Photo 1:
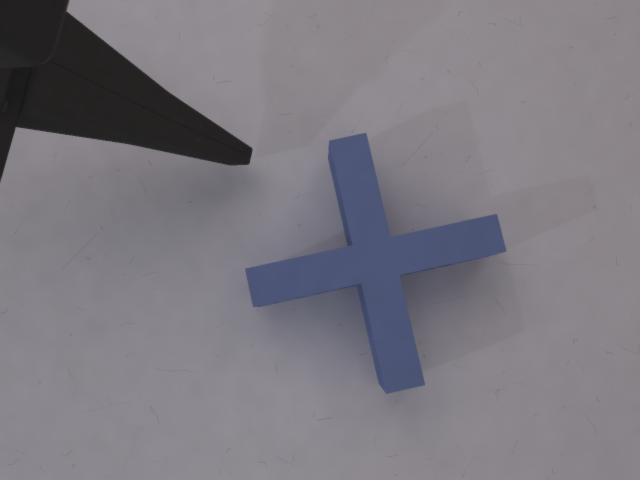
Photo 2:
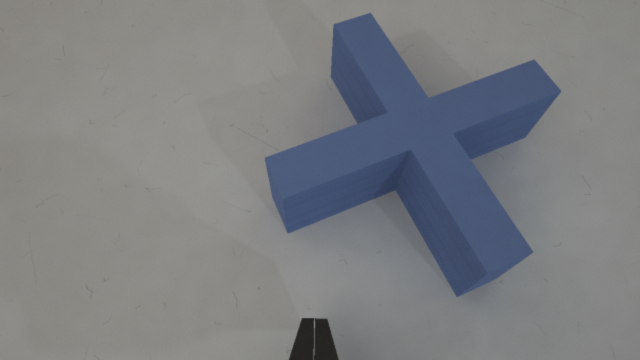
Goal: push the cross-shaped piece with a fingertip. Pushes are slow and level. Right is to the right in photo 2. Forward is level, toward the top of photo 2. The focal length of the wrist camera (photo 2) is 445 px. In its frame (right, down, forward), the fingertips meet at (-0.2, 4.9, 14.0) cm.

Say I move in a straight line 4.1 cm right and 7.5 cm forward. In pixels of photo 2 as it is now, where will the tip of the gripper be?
(420, 135)

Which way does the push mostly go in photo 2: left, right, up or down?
up

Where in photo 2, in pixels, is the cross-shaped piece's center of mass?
(411, 146)

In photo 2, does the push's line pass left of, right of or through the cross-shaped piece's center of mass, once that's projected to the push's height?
Through it

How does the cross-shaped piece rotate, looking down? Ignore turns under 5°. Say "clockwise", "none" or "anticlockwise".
none

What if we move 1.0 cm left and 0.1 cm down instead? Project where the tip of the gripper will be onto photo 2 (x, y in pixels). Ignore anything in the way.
(283, 334)
